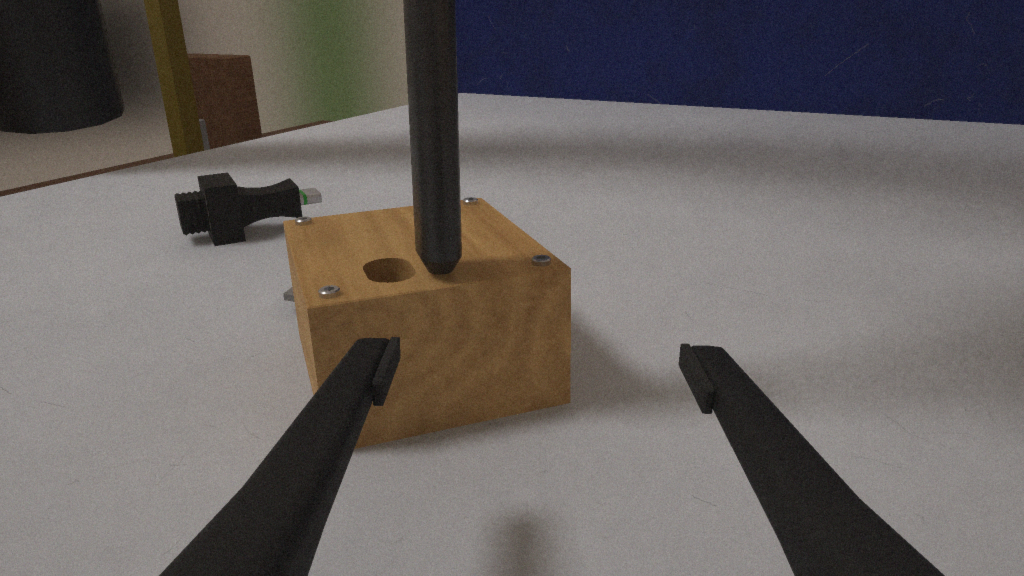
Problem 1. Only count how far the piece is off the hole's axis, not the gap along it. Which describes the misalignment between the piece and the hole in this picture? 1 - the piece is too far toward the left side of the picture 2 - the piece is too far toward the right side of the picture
2
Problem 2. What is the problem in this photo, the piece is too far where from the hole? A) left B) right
B
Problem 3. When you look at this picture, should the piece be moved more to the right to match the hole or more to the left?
left
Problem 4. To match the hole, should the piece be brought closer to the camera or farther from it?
Farther
